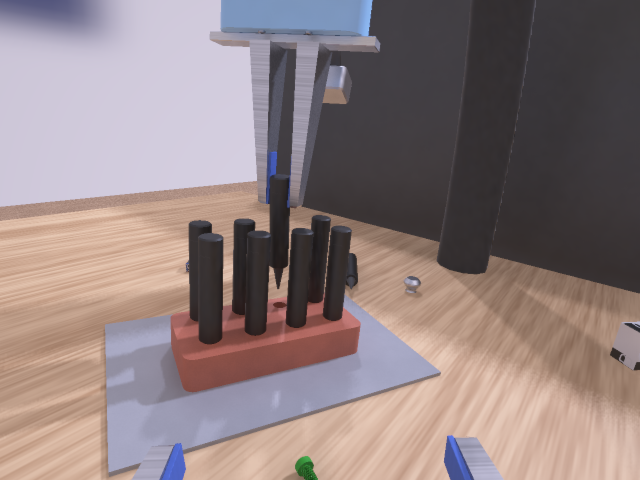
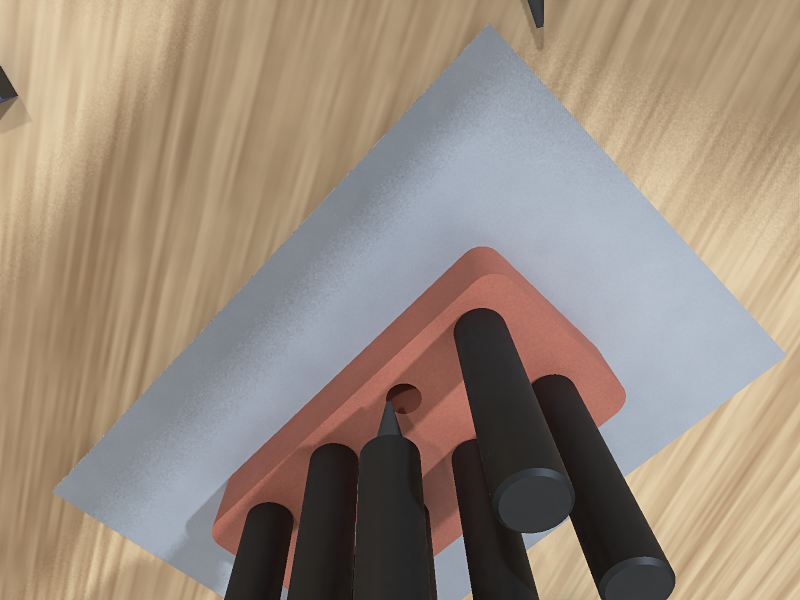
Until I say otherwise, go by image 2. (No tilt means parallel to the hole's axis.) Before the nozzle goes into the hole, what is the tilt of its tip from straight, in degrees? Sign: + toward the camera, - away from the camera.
+5°

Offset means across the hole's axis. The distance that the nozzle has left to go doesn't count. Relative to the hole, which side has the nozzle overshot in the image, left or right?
Left

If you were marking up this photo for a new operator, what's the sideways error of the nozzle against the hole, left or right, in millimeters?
Left, 4.5 mm

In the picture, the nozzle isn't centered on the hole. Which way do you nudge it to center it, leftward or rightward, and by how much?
Rightward, 4.5 mm

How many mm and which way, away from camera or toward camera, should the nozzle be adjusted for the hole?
5.8 mm away from the camera.

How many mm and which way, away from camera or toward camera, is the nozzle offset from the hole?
5.8 mm toward the camera.
